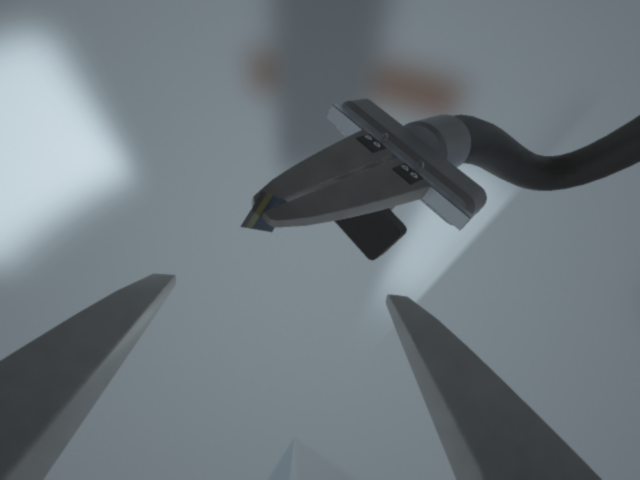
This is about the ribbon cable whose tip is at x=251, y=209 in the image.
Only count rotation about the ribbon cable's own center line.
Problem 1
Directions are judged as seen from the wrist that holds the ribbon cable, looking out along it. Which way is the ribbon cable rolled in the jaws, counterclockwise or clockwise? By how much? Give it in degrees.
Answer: 9° clockwise
